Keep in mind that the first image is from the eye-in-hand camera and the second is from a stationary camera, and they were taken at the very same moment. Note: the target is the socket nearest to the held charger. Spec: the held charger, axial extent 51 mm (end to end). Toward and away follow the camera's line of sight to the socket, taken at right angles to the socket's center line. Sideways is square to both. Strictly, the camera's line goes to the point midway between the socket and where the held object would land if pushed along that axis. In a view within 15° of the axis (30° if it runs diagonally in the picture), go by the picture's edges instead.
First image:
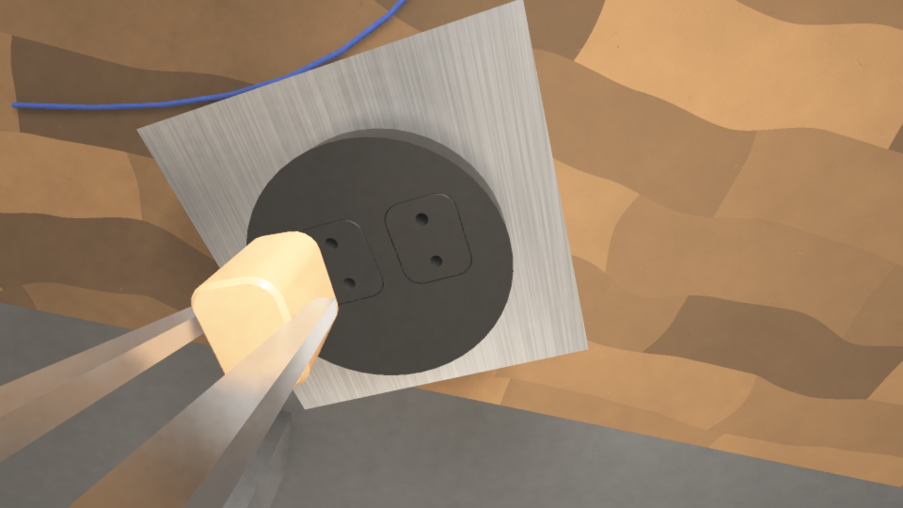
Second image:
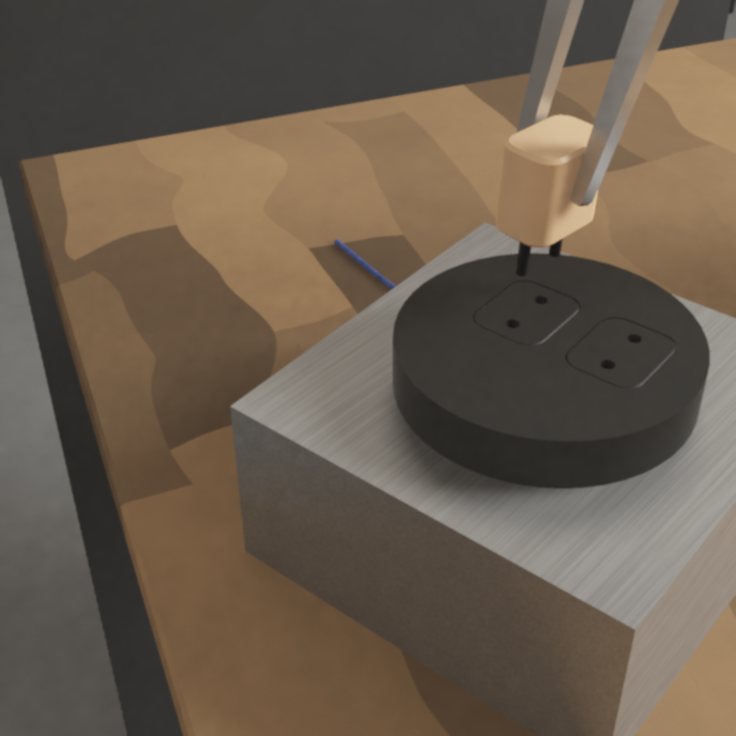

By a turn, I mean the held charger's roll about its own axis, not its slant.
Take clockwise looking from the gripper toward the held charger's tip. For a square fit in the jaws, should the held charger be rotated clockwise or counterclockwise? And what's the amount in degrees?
10° clockwise
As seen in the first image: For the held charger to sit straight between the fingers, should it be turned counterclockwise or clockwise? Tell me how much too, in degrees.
10° clockwise
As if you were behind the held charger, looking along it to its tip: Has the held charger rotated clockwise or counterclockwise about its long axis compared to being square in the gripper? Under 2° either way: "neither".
counterclockwise
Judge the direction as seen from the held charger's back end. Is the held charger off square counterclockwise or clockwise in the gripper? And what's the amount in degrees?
10° counterclockwise
